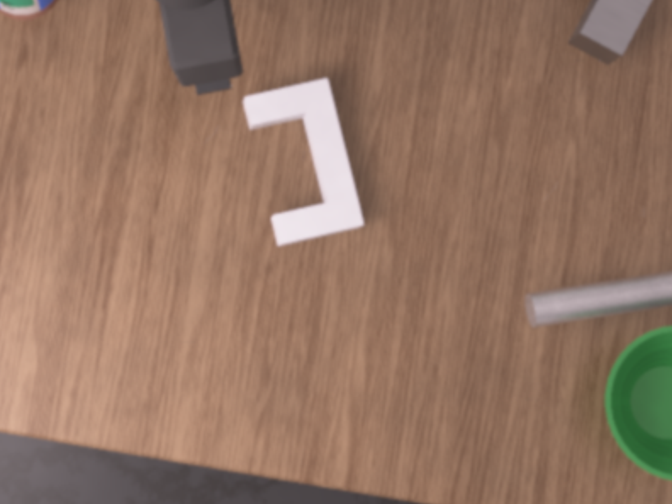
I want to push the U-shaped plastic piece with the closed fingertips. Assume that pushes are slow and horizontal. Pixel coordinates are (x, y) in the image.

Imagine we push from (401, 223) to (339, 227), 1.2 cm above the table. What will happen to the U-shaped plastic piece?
It slides, and turns clockwise by about 15° (seen from above).

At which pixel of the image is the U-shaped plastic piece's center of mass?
(312, 160)
